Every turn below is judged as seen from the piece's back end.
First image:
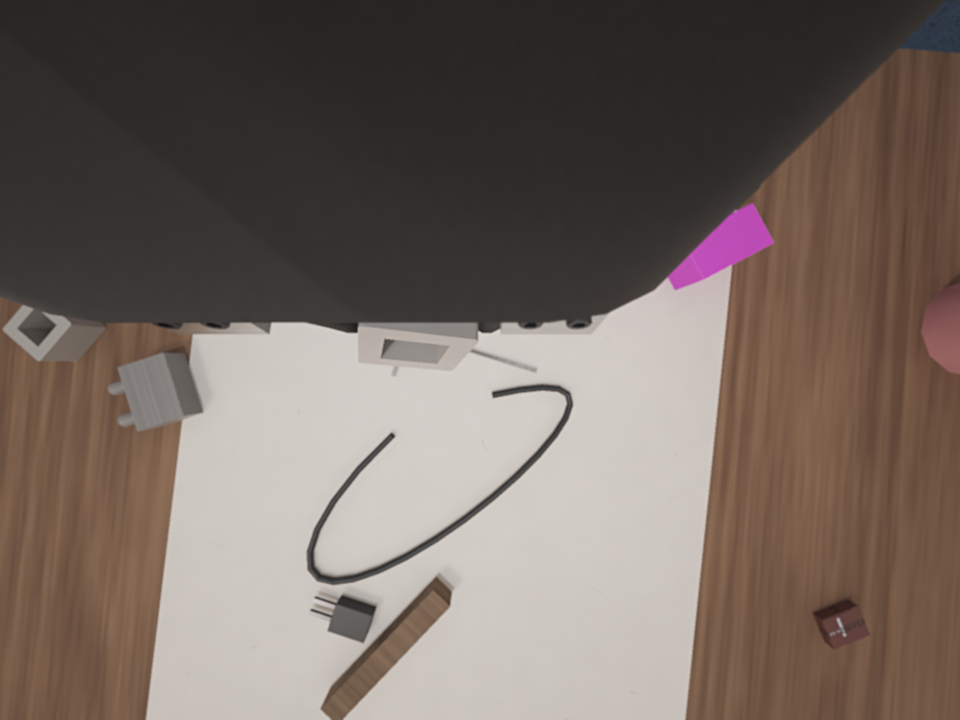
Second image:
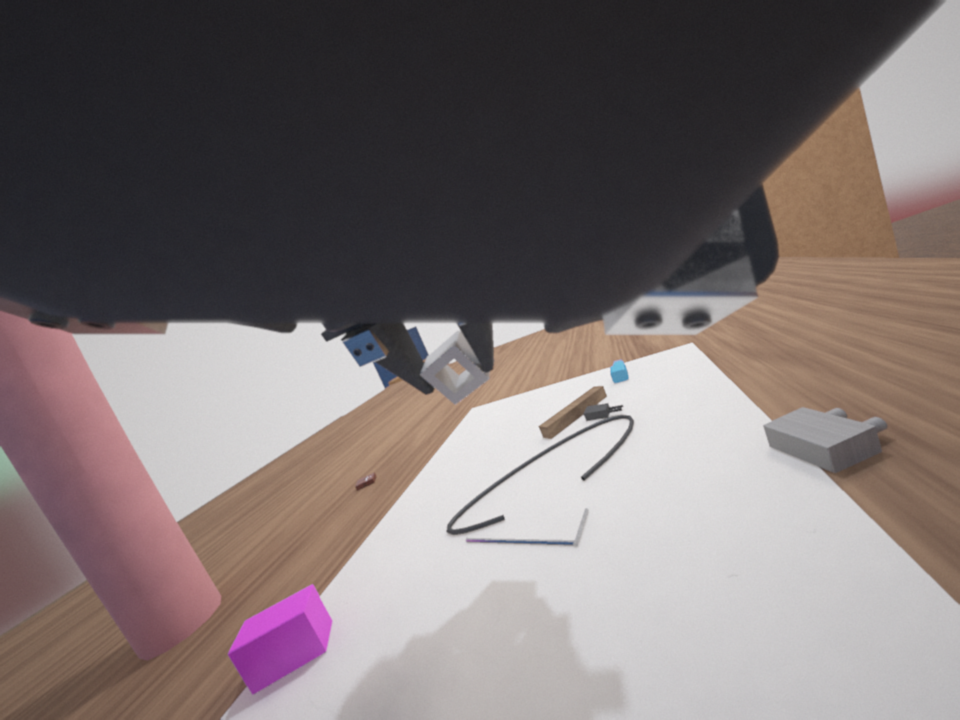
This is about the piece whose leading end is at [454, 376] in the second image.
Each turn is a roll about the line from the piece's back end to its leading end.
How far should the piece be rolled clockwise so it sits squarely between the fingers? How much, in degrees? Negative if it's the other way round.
-17.9

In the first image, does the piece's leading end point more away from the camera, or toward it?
Away
